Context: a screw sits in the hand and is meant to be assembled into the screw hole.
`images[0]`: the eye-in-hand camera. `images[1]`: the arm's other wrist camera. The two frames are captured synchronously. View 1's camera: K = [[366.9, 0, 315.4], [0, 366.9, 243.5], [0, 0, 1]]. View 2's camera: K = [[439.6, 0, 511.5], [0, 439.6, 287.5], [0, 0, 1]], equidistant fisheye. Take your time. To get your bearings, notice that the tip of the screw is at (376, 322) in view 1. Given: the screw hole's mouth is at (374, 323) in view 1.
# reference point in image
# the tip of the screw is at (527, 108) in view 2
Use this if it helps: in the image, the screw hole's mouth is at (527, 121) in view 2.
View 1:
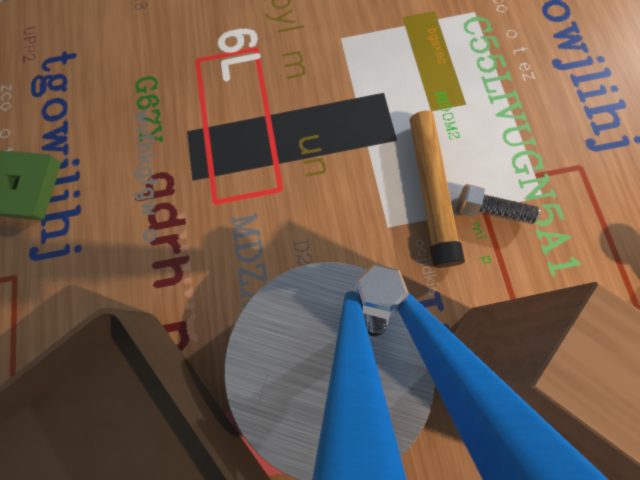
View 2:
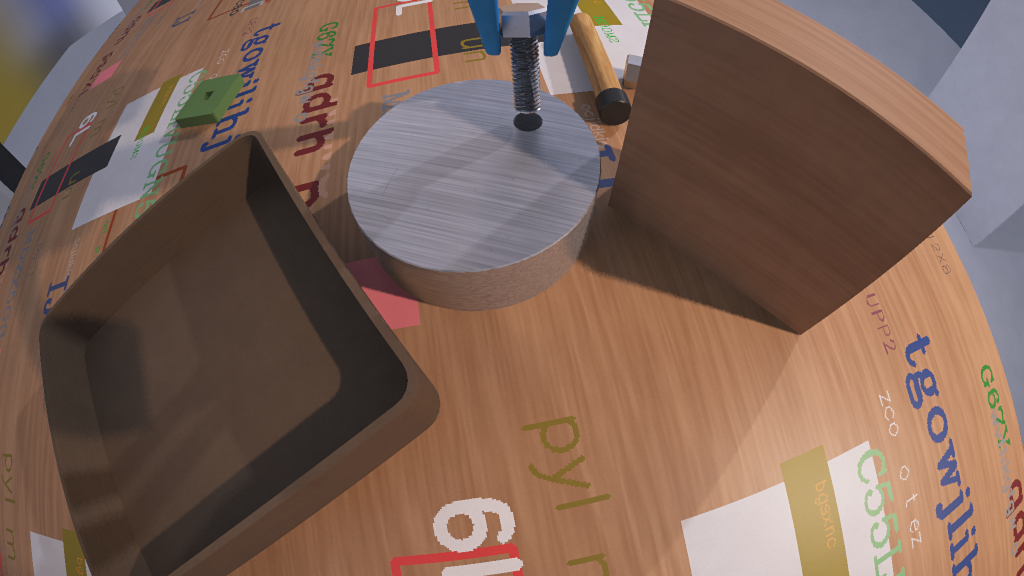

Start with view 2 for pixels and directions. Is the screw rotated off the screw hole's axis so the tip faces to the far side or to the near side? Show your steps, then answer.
If it were straight, the screw would be seen about 49° from end-on
It's seen about 65° from end-on
Its back end leans 65 - 49 = 16° to the far side, so its tip points to the near side
So: Near side
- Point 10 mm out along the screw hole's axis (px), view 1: (376, 322)
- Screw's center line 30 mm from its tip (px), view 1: (380, 295)
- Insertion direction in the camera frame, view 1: [0.05, 0.25, 0.97]
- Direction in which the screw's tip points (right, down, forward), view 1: [0.09, 0.50, 0.86]
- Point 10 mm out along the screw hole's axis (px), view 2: (527, 101)
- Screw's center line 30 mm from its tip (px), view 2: (523, 30)
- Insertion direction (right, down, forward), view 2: [0.03, 0.43, 0.90]
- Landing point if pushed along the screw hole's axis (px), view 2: (527, 120)
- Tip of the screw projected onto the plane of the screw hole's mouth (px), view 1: (374, 322)
